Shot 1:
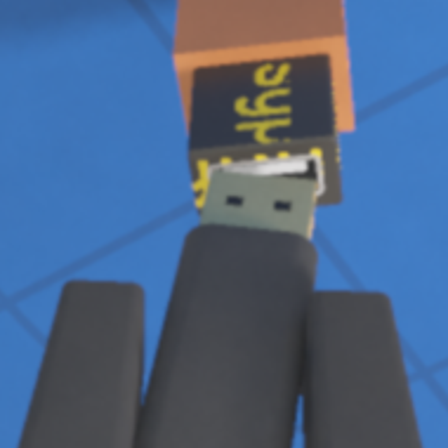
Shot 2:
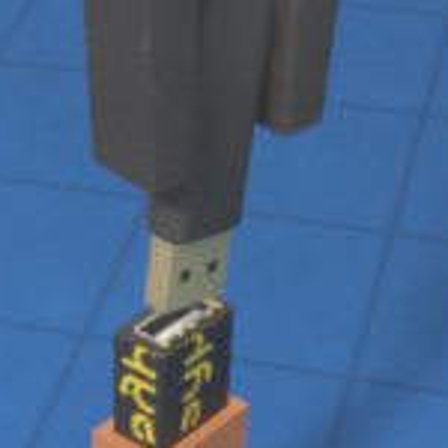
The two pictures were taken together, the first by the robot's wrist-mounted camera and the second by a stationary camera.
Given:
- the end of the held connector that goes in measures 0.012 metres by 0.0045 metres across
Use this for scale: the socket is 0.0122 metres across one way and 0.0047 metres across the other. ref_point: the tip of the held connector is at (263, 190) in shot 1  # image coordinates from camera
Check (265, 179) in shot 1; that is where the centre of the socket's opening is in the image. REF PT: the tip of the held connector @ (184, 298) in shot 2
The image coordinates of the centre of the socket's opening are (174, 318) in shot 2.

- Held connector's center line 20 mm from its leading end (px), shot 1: (241, 302)
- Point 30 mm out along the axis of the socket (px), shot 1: (266, 351)
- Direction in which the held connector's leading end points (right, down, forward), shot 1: [0.14, -0.63, 0.77]
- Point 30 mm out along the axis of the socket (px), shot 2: (181, 140)
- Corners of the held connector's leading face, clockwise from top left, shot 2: (143, 302), (203, 281), (224, 294), (163, 316)
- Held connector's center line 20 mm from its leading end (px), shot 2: (200, 175)
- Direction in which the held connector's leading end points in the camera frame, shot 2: [-0.07, 0.81, 0.58]
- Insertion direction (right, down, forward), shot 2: [0.01, 0.76, 0.64]
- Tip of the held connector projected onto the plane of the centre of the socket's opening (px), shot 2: (183, 321)
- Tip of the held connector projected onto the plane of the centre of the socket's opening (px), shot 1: (263, 169)
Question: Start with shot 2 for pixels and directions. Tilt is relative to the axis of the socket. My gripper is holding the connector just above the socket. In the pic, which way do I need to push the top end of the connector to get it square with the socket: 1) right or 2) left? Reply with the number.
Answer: 2
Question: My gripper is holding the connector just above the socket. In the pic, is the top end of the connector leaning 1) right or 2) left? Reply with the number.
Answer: 1
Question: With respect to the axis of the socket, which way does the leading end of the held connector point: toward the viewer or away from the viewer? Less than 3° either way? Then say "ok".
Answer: Toward
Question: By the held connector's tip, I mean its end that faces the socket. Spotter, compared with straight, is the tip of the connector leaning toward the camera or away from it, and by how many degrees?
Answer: Toward the camera, 4.7°
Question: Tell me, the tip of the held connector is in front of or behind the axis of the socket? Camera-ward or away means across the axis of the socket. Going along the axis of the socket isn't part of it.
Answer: In front
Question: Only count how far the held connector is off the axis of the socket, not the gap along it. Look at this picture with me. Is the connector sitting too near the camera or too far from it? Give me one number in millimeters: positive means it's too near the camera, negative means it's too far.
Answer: +0.9 mm
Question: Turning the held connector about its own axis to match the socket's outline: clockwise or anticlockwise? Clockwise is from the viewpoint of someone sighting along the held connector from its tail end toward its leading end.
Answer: Anticlockwise
